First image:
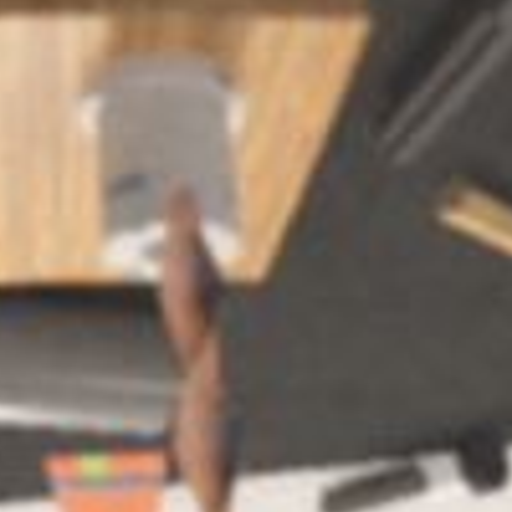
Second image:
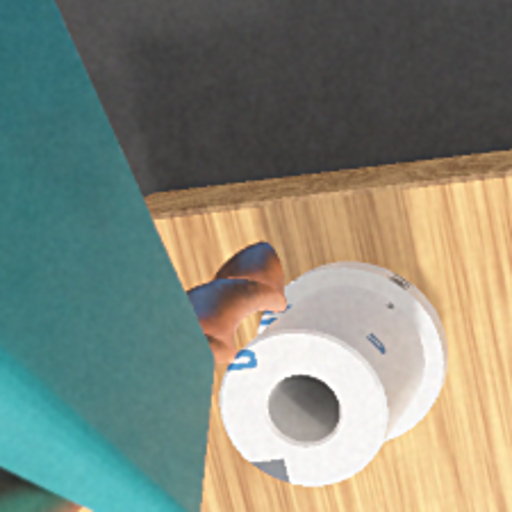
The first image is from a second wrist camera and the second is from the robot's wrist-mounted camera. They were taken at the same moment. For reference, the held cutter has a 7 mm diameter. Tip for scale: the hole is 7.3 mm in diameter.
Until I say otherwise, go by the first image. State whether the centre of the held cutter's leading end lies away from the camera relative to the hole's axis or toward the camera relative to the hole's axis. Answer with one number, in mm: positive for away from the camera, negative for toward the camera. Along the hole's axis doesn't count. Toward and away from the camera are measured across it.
-14.0

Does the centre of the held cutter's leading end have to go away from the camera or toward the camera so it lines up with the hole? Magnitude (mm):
away, 14.0 mm

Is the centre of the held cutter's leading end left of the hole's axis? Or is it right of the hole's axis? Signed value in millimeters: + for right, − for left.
1.7

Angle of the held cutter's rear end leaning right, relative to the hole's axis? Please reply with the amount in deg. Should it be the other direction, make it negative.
3

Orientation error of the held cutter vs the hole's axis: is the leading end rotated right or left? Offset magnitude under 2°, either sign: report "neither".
left

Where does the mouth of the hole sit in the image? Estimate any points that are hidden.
(171, 252)

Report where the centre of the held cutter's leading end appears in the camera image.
(182, 201)

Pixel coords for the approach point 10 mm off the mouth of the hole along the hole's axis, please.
(176, 330)

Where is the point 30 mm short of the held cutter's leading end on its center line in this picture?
(212, 466)

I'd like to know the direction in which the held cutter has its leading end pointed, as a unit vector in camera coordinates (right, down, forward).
[-0.06, -0.96, 0.26]

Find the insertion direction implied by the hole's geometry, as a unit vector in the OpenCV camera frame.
[-0.01, -0.96, 0.26]

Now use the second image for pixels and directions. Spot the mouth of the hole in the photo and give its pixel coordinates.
(303, 409)

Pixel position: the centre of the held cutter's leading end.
(267, 275)

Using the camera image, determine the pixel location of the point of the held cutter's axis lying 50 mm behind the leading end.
(71, 443)

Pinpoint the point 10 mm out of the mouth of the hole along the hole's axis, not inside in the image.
(272, 442)

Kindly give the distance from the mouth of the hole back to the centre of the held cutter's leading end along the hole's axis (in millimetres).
0.2 mm

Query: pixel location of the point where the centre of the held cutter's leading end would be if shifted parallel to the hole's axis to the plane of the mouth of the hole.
(268, 275)

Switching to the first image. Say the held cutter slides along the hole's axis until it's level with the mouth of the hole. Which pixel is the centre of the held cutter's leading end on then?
(182, 199)

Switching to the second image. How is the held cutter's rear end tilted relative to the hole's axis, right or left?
right

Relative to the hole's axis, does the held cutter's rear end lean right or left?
right
